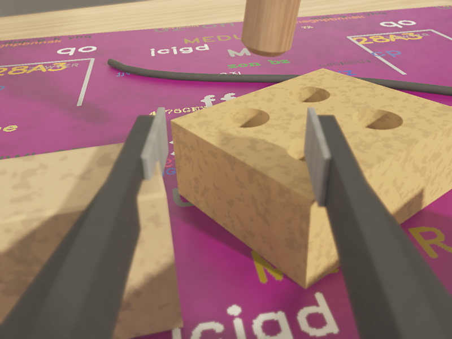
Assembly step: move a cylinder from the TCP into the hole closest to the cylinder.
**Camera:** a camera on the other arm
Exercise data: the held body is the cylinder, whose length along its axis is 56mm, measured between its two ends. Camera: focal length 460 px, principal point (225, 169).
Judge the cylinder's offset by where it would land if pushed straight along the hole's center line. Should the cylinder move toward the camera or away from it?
away

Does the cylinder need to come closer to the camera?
No.

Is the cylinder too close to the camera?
Yes.

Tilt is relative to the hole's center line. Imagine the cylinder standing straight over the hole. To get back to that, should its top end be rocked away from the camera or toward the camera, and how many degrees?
Away from the camera, 3 degrees.

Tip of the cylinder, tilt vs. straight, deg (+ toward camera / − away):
-3°

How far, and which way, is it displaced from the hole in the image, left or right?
5 mm right

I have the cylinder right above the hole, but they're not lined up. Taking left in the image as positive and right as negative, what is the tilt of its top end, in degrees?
-9°

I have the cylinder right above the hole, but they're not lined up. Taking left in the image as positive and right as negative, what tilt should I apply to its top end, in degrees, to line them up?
9°
